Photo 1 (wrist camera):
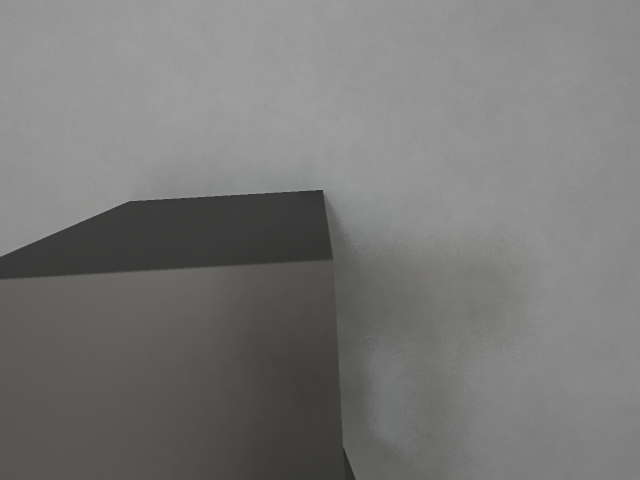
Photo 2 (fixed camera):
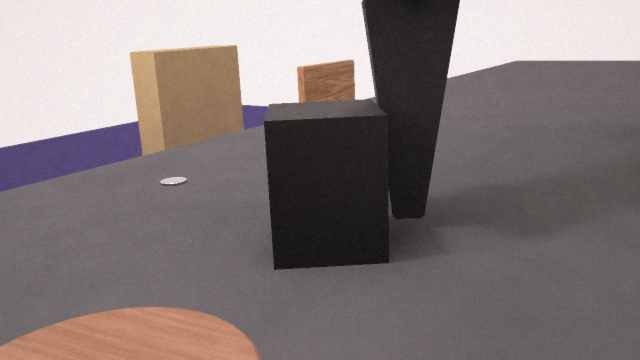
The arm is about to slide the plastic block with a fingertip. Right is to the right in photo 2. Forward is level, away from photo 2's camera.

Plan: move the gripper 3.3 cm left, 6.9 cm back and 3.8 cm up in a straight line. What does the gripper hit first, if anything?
The plastic block
